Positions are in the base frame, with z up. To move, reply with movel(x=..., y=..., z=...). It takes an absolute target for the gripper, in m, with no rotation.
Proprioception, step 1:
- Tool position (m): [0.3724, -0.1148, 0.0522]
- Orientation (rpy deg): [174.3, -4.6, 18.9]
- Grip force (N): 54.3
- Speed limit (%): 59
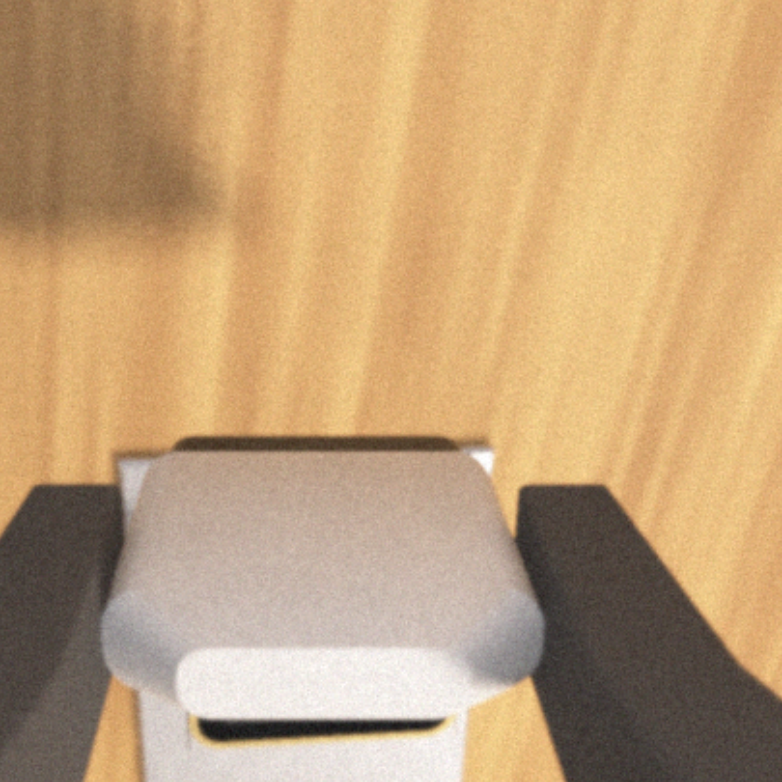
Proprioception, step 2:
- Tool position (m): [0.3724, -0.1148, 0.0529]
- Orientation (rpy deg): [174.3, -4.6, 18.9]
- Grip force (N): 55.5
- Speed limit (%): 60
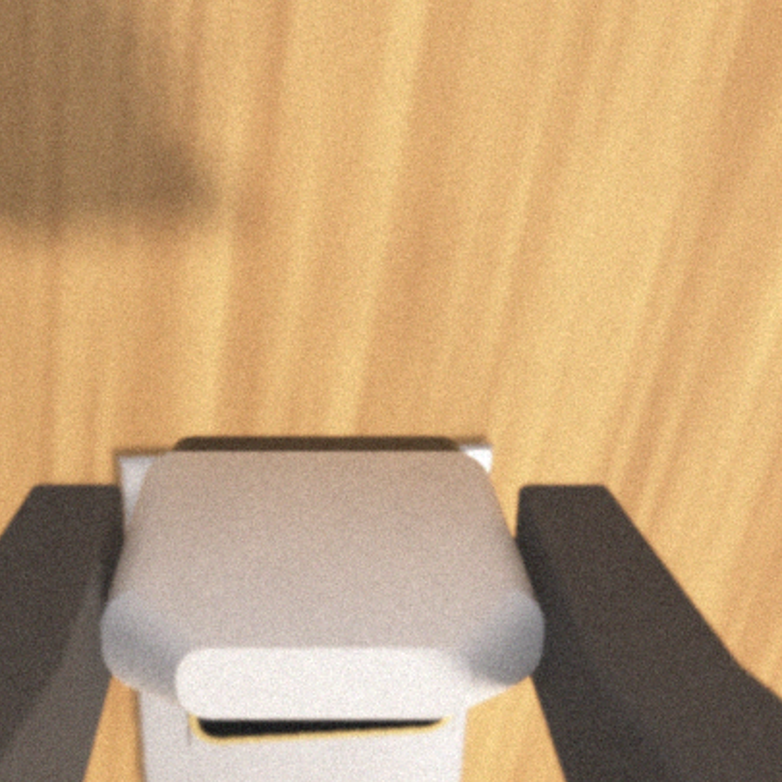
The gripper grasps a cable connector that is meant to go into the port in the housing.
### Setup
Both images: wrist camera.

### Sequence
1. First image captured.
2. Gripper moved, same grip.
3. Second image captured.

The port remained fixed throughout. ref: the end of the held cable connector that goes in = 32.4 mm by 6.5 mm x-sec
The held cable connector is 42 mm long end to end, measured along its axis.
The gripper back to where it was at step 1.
movel(x=0.3724, y=-0.1148, z=0.0522)
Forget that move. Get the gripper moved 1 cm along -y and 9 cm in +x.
movel(x=0.4624, y=-0.1248, z=0.0529)
